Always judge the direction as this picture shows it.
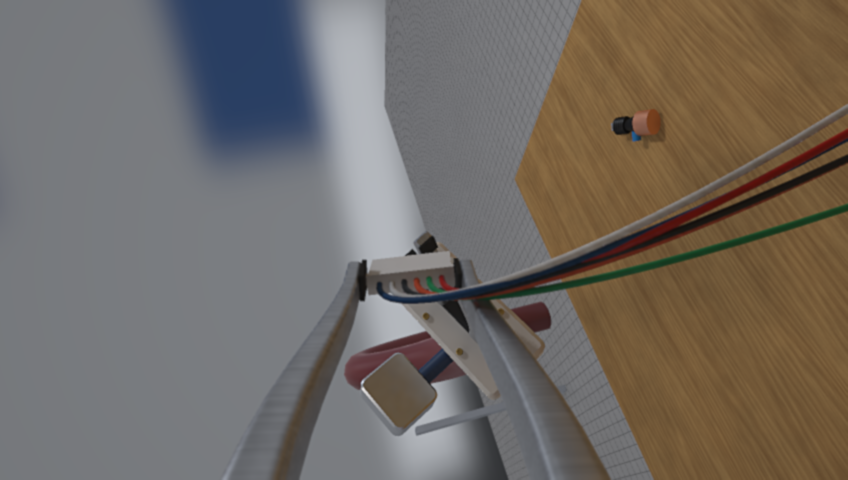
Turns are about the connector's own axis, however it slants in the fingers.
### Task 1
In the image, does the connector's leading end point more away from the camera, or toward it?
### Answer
away
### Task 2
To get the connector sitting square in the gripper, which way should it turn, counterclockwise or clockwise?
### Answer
clockwise
